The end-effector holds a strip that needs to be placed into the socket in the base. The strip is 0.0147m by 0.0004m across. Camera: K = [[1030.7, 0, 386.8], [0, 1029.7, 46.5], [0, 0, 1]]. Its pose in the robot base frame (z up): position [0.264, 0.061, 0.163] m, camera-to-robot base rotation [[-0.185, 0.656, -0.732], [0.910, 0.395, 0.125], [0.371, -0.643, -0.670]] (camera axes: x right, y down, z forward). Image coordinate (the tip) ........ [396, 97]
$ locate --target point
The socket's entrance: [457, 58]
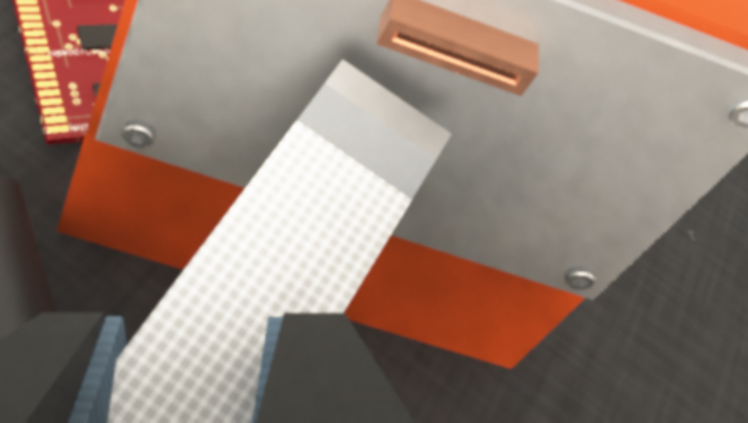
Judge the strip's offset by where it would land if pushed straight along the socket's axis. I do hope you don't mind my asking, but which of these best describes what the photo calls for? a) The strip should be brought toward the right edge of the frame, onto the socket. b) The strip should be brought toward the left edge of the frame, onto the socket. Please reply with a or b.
a
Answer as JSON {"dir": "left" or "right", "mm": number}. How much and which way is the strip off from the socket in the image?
{"dir": "left", "mm": 6.5}
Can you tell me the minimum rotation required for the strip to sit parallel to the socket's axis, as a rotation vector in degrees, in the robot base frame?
[1, -9, 19]
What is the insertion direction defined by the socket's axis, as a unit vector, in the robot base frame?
[-1.00, -0.09, 0.00]
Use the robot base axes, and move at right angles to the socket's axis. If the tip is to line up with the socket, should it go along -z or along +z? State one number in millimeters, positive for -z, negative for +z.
-2.2
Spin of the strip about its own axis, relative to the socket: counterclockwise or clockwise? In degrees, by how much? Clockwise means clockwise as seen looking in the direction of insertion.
0°
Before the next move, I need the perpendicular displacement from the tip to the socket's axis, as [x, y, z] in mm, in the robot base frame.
[-0.6, 6.1, 2.2]
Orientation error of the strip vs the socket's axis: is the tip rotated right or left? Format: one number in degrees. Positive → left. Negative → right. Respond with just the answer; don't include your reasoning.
-21
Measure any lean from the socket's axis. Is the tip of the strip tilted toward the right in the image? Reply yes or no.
yes
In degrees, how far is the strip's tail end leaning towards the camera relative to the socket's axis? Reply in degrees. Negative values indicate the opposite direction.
-3
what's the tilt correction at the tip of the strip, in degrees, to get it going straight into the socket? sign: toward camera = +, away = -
-3°
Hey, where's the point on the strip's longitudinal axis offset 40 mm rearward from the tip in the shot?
[189, 401]
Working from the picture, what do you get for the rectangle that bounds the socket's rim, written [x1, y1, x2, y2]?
[395, 33, 518, 82]
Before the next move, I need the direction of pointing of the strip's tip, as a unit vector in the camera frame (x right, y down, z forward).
[0.46, -0.64, 0.62]
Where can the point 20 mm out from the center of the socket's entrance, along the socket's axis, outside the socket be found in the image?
[447, 194]
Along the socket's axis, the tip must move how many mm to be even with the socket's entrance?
7.1 mm
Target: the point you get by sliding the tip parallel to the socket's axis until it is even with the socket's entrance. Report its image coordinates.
[402, 53]
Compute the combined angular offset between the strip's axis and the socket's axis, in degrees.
22°
